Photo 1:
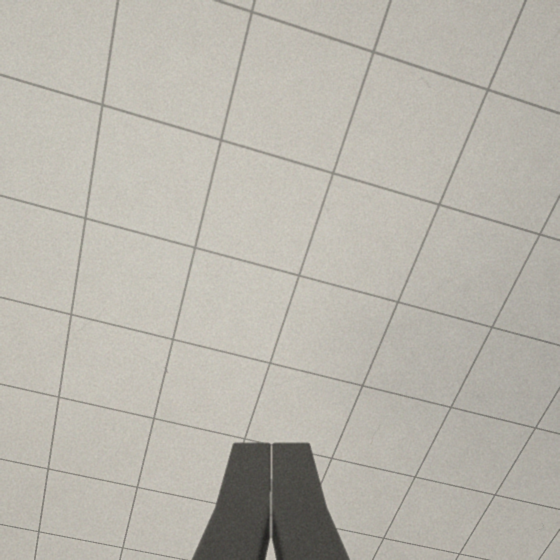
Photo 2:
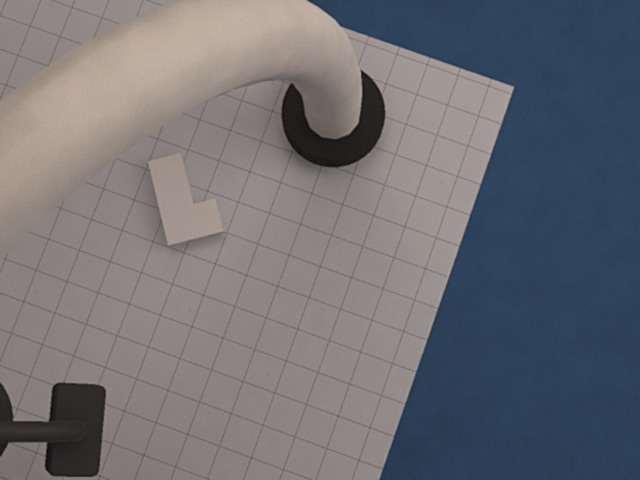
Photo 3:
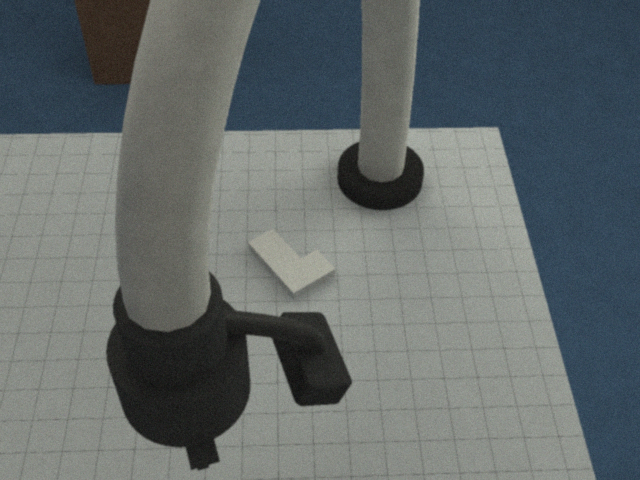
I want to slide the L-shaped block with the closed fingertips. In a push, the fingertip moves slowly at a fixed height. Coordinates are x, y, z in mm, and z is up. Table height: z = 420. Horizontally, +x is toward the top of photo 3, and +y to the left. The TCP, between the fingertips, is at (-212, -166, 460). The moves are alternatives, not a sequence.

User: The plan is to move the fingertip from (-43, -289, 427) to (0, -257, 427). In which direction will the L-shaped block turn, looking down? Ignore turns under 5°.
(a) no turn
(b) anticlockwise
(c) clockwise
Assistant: b

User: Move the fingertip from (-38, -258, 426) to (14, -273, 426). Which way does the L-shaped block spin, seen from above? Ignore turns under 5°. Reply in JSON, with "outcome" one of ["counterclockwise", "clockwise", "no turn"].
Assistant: {"outcome": "counterclockwise"}

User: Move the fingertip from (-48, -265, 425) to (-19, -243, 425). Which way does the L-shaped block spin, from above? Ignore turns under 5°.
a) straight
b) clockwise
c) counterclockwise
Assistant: a

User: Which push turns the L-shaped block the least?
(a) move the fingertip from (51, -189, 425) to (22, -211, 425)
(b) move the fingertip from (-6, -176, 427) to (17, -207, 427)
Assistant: (a)

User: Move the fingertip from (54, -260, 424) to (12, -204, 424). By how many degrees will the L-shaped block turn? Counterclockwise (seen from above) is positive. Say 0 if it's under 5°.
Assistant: 35

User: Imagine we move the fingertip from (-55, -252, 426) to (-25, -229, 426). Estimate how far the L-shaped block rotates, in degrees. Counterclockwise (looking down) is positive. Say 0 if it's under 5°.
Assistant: -13

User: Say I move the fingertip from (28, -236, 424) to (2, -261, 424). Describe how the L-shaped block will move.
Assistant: It slides, and turns clockwise by about 30° (seen from above).

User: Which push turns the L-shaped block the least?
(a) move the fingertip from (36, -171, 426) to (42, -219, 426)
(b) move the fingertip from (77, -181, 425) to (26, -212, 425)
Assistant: (b)

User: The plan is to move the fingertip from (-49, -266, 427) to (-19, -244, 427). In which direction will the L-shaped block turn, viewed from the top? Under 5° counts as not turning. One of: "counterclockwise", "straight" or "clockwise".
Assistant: straight
